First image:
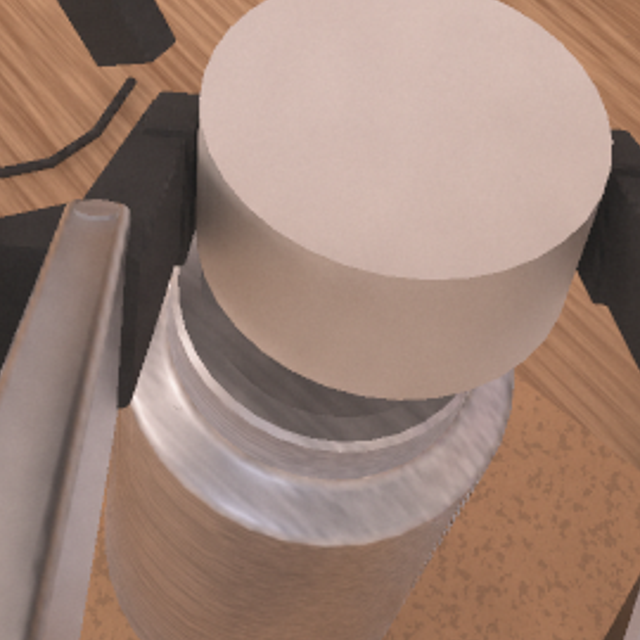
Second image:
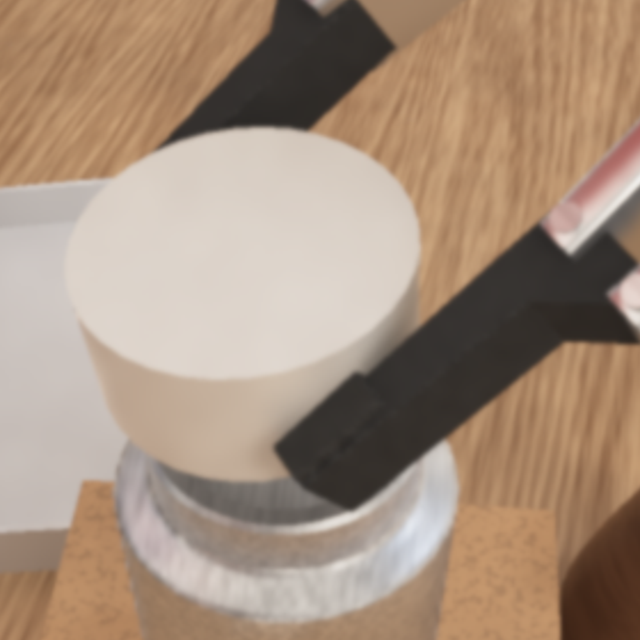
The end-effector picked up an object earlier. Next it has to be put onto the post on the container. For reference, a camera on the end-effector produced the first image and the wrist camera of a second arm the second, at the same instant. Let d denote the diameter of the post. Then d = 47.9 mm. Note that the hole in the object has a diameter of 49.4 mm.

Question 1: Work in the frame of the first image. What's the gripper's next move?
Tilt the object's back end 5° to the right and 5° toward the viewer, pivoting on its leading end. Shift the object 4 mm to the left and 3 mm toward the viewer. Then guide it straight on.
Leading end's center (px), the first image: (382, 228)
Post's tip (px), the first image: (333, 285)
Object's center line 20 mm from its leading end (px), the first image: (399, 132)
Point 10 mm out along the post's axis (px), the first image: (344, 250)
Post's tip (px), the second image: (284, 419)
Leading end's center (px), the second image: (257, 348)
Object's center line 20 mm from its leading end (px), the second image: (243, 263)
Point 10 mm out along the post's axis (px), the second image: (282, 378)
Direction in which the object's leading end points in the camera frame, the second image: [0.08, 0.51, 0.85]
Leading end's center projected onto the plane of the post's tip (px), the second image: (260, 406)
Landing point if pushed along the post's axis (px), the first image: (365, 277)
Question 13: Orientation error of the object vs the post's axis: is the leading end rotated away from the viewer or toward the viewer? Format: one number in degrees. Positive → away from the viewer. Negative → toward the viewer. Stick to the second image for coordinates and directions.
6
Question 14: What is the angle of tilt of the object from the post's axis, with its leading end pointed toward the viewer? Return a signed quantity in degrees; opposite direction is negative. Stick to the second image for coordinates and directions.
-6
